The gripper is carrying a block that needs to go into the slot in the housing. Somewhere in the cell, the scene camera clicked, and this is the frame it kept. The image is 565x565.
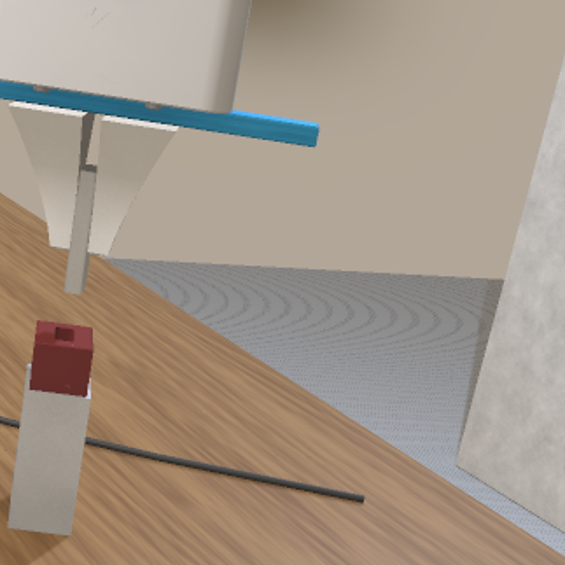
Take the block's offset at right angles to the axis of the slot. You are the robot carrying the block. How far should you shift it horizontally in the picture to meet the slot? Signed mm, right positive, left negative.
-1.3 mm
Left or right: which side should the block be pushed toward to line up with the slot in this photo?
left
